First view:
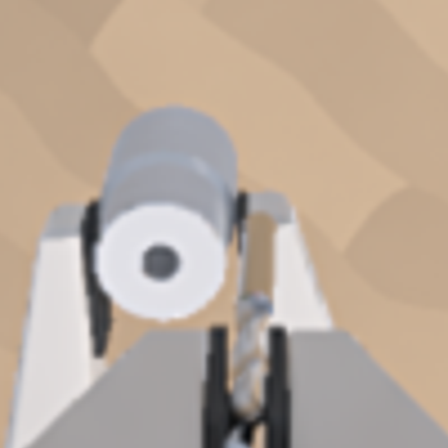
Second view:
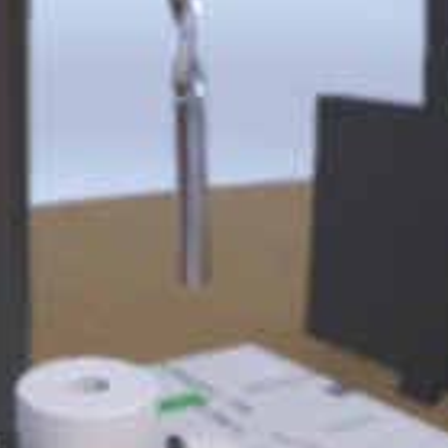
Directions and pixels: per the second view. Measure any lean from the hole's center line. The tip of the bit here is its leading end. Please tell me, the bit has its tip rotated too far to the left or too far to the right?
Too far to the right.
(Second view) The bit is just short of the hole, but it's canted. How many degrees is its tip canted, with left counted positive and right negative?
-2°
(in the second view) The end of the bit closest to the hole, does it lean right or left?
It leans right.
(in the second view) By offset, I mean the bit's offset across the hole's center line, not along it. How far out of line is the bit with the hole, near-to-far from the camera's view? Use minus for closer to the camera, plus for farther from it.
+10.3 mm
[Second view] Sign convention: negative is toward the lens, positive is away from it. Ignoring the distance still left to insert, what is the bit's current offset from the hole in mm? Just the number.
10.3
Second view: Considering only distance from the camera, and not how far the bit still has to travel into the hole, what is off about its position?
It is too far from the camera
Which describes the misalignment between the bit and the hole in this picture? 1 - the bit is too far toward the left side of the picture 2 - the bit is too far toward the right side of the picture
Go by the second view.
2
